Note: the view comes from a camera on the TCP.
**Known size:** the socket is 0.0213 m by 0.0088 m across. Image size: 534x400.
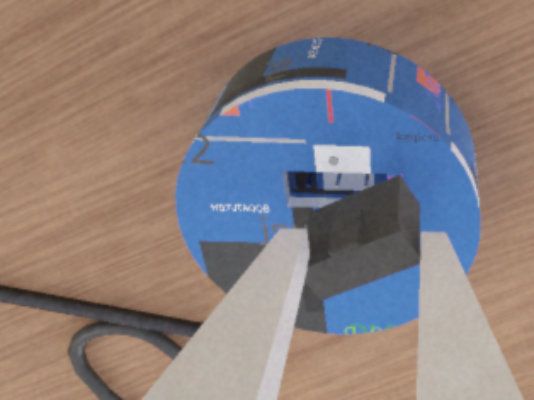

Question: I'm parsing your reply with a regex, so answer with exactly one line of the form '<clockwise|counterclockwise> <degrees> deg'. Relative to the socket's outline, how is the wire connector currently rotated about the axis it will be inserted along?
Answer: counterclockwise 28 deg
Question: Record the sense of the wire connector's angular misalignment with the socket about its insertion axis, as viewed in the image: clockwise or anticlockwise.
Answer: anticlockwise
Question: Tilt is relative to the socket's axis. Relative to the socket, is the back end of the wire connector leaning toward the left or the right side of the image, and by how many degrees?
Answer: Toward the right side, 2 degrees
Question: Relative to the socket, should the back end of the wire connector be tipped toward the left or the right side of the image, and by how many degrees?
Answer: Toward the left side, 2 degrees
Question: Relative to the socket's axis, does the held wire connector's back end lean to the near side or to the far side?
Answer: Far side
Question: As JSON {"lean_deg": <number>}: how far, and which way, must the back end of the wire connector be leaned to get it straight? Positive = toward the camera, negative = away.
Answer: {"lean_deg": 5}
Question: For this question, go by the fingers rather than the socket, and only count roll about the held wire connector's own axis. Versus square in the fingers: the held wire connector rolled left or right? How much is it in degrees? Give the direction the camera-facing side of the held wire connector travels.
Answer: Left, 28°
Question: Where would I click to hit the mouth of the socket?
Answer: (336, 190)
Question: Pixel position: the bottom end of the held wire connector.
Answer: (365, 207)
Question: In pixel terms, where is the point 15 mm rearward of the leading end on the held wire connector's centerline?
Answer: (360, 258)
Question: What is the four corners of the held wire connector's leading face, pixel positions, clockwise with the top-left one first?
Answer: (310, 210), (400, 173), (420, 203), (333, 238)
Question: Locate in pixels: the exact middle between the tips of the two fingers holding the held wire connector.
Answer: (365, 242)
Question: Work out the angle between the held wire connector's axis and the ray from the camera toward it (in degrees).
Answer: 40°
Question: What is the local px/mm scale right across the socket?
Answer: 4.9
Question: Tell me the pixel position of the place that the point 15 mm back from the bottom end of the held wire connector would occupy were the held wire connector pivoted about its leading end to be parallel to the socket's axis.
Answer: (358, 252)
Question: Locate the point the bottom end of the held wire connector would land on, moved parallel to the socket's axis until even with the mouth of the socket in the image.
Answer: (367, 193)
